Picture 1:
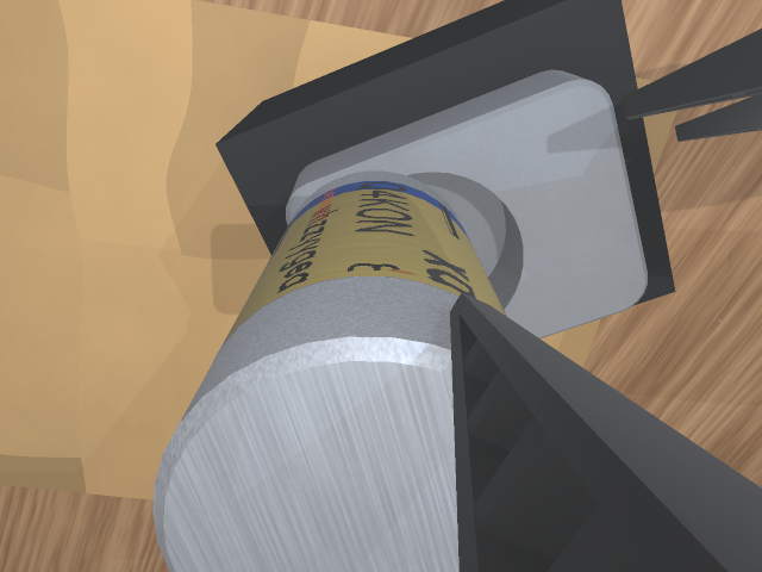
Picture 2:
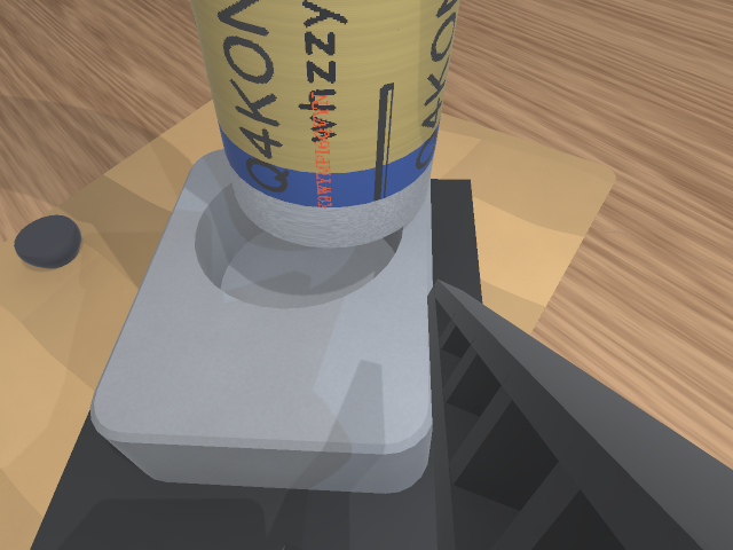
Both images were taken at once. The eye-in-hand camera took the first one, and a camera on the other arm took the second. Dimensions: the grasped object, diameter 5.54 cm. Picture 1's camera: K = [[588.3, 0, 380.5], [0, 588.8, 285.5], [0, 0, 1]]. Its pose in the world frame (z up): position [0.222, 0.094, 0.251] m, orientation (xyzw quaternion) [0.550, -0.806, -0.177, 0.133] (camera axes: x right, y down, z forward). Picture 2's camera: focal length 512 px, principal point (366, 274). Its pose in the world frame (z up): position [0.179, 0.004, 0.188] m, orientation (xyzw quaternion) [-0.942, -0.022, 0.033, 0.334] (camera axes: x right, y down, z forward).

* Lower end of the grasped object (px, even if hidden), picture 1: (375, 263)
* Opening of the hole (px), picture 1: (428, 265)
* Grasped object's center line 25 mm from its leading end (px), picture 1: (374, 294)
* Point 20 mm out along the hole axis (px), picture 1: (435, 294)
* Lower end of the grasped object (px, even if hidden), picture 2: (332, 180)
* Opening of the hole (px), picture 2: (299, 223)
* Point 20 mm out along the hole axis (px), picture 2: (287, 166)
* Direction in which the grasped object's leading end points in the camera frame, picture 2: [-0.03, 0.62, 0.78]
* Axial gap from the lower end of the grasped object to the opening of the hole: 3.3 mm
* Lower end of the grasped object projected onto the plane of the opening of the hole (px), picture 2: (333, 189)
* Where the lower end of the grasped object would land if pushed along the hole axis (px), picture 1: (375, 258)
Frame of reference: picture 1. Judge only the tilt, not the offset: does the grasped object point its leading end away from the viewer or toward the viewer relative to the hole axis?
Away
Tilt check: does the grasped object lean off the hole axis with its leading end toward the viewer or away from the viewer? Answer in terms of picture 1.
Away
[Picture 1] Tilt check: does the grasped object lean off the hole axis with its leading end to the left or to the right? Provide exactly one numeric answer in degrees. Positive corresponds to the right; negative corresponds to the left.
0.5
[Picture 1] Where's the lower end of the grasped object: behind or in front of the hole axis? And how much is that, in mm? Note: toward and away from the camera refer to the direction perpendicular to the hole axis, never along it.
4.5 mm in front
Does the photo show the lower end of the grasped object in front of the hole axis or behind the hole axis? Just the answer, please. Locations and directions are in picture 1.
In front
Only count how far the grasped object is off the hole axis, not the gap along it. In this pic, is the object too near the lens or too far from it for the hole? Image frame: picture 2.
Too far
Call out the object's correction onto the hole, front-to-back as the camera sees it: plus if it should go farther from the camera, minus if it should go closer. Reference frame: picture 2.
-12.0 mm
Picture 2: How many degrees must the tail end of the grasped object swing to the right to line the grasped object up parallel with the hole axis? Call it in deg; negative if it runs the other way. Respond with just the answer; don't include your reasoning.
-4.2
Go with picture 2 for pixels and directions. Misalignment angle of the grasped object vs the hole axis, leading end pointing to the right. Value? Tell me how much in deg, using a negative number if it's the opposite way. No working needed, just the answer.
-4.2
